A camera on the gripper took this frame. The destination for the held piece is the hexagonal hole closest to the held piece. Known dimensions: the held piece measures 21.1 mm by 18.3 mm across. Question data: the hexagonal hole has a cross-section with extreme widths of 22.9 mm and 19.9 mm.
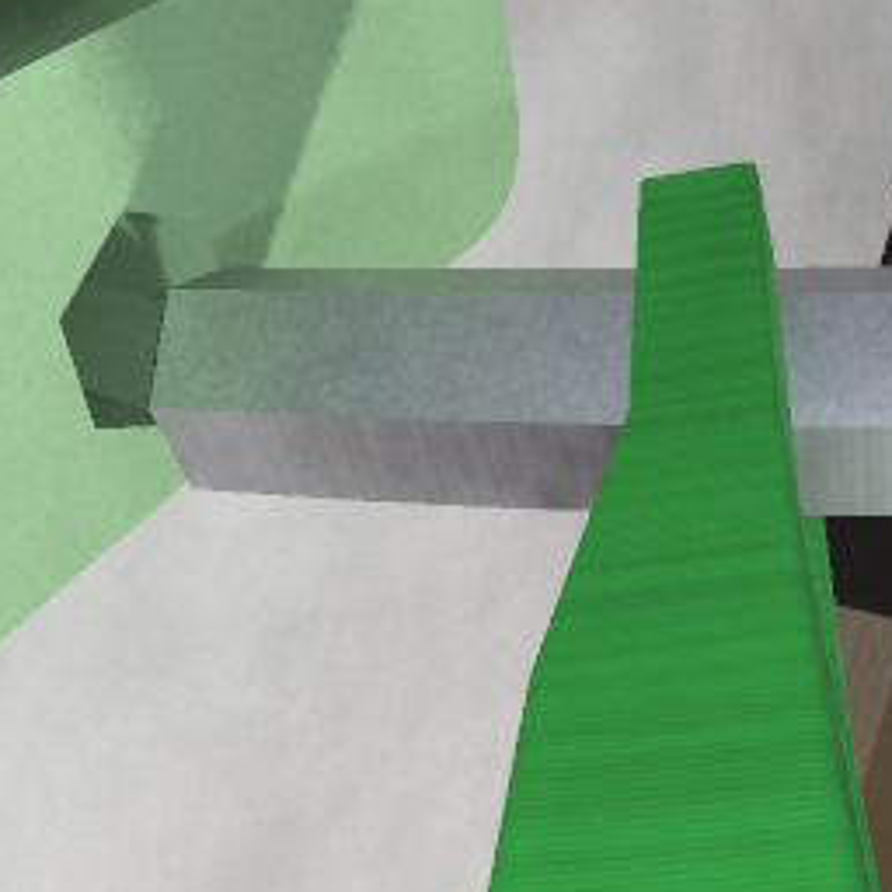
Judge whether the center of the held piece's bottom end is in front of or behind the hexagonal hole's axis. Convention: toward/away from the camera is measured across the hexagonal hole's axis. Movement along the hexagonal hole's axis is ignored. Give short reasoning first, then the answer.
Tip at [200, 375], hexagonal hole at [153, 321]
Gap along the axis ≈ 4.6 mm
Pushed straight in, it lands at [166, 365]
Its miss has a component of 24.6 px away from the viewer
Scale that way ≈ 7.52 px/mm
Offset = 24.6 / 7.52 = 3.3 mm
=> Behind
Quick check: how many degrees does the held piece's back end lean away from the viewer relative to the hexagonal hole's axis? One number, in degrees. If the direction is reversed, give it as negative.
14
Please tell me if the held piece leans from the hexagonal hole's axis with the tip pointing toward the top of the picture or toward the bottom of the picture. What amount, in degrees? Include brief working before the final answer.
Tip at [200, 375]
50 mm back along its center line: [742, 388]
If it were straight, that would be at [686, 512]
The difference has a component of 138.6 px toward the top of the picture
At about 12.77 px/mm, that's 138.6 / 12.77 = 10.9 mm
Its back end leans asin(10.9 / 50) = 13° that way, so its tip points toward the bottom of the picture
=> Down, 13°
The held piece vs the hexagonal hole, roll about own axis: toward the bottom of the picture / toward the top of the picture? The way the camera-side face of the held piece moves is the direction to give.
Down
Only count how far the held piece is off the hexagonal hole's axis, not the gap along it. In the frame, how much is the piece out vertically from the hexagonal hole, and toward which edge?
3.5 mm, toward the bottom edge
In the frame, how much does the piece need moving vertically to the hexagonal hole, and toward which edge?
3.5 mm, toward the top edge
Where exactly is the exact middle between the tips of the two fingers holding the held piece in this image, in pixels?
[739, 354]
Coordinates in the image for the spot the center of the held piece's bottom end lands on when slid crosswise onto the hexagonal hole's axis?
[186, 331]
